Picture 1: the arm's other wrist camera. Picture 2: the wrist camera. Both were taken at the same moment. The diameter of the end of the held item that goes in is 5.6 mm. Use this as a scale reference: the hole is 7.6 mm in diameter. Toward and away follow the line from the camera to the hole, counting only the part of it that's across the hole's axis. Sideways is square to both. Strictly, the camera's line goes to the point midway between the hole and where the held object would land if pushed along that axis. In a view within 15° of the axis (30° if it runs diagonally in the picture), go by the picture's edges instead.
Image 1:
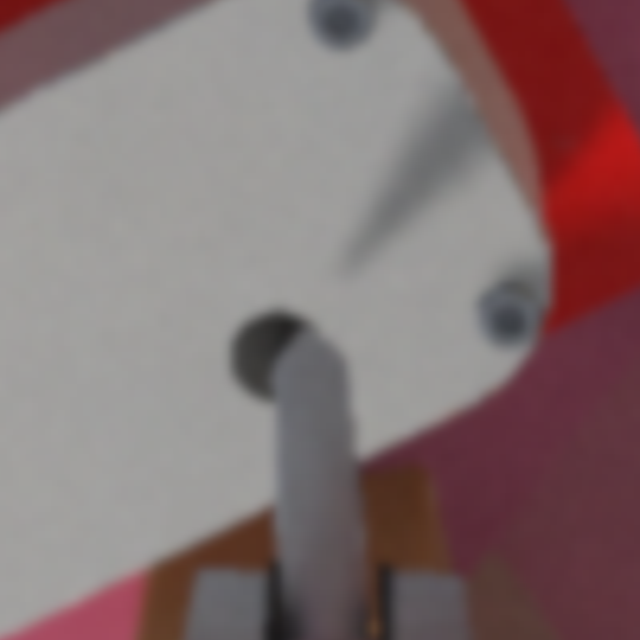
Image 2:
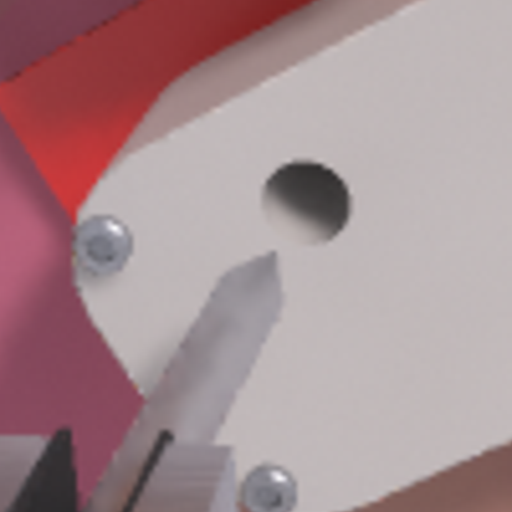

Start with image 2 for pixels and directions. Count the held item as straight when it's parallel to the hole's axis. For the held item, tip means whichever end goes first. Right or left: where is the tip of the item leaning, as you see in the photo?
right
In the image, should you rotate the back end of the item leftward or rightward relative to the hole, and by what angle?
Rightward, 2°
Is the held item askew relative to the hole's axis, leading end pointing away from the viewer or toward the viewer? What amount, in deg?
Toward, 1 degree
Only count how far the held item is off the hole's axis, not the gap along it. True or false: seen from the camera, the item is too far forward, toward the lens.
False
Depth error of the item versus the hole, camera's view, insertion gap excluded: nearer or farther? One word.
farther
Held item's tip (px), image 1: [309, 330]
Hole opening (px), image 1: [278, 357]
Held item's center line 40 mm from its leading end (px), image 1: [323, 594]
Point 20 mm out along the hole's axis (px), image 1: [269, 476]
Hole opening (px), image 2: [306, 203]
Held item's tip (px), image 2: [273, 255]
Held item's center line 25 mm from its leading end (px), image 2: [195, 394]
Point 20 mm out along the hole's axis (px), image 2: [260, 304]
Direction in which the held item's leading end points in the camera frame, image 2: [0.12, -0.53, 0.84]
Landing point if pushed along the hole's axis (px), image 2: [279, 241]
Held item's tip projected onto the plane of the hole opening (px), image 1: [310, 314]
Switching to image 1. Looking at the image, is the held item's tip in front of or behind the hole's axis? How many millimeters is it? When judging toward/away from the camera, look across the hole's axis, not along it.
In front, 3.6 mm
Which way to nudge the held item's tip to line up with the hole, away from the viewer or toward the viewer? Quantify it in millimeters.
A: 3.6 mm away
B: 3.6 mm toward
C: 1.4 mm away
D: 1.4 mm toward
A
